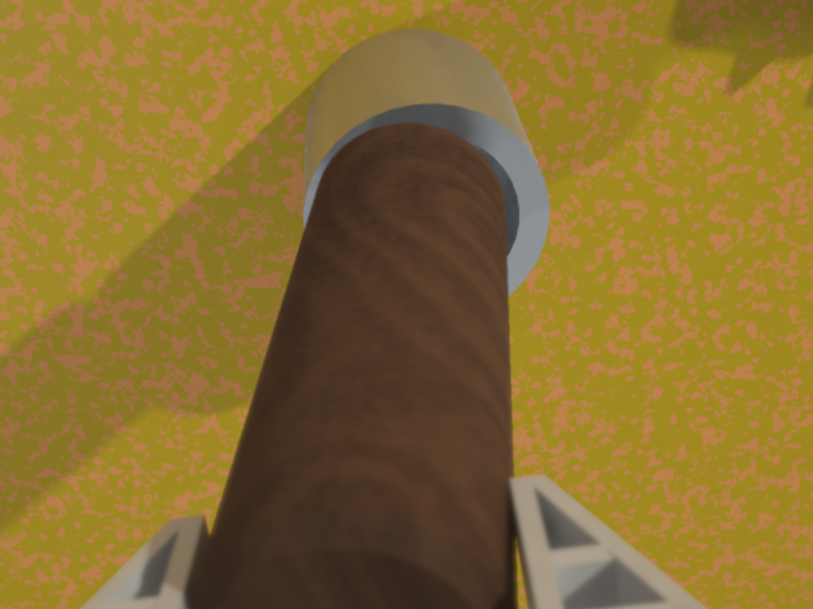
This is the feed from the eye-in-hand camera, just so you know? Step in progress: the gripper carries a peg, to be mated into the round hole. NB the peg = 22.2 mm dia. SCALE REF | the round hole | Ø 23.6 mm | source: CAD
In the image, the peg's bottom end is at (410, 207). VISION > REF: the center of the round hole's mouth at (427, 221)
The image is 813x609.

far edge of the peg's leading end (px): (422, 277)
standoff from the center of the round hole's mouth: 8.8 mm
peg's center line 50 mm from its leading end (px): (375, 468)
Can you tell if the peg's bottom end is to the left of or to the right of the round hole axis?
left
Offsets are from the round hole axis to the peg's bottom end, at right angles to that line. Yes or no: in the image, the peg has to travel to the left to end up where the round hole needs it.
No
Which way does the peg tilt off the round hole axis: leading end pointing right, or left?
right
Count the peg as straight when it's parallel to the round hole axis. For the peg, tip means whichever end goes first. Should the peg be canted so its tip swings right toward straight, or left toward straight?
Left
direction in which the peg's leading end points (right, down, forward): [0.05, -0.51, 0.86]
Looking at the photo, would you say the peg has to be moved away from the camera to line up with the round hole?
Yes
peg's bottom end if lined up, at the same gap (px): (433, 252)
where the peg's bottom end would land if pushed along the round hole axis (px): (406, 177)
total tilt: 7°
